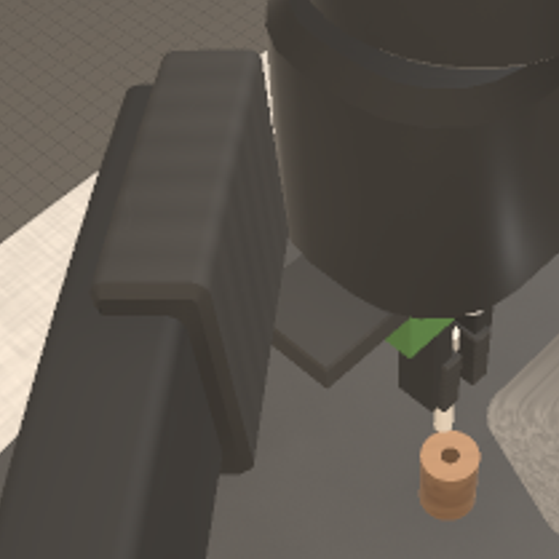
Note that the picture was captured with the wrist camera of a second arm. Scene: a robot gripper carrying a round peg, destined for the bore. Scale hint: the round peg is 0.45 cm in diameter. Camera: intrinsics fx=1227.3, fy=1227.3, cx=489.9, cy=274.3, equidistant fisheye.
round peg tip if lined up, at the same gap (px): [453, 416]
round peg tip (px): [443, 424]
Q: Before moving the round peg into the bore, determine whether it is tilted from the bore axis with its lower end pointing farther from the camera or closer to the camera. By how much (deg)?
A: Can't tell exactly from this view: probably between 17.0° closer and 23.0° farther. A closer look or another angle would help.
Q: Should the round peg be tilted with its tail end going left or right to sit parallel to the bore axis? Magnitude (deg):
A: Unclear from this view: somewhere between 22.0° left and 13.0° right. I'd look again from closer, or from another side.
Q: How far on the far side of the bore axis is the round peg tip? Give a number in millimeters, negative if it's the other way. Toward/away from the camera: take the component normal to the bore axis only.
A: -2.6
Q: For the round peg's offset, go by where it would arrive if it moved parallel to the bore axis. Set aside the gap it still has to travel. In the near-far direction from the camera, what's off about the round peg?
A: It's too near the camera.
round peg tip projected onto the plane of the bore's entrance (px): [440, 463]
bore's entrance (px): [450, 455]
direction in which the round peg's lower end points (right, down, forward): [-0.06, 0.64, 0.77]
